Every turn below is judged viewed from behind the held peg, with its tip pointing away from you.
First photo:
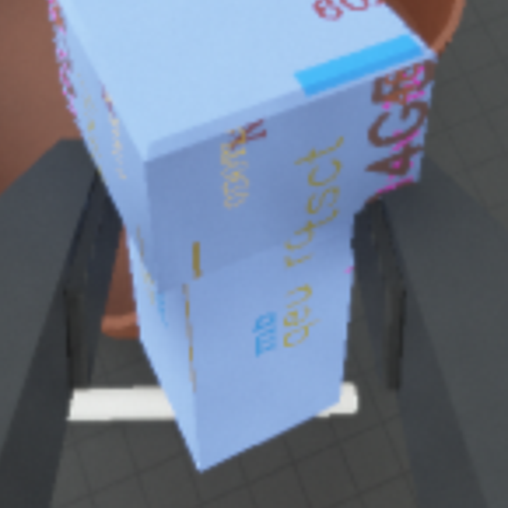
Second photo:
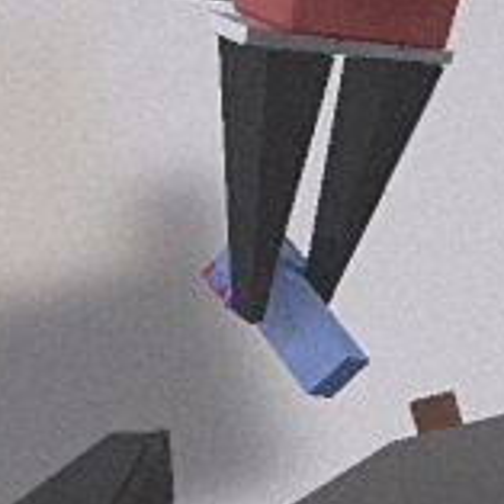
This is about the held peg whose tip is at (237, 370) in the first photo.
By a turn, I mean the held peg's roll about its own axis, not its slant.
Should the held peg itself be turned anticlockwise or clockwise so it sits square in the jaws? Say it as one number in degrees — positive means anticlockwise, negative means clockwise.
-26

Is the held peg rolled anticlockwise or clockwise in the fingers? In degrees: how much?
Anticlockwise, 26°
